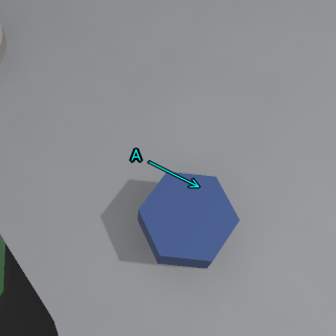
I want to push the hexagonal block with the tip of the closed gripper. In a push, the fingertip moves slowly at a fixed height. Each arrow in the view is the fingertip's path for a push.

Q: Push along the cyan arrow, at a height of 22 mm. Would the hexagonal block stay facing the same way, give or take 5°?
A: No.

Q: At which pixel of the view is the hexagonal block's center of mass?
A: [186, 219]

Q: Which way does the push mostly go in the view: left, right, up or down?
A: right

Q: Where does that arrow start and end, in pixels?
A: From [149, 162] to [198, 186]
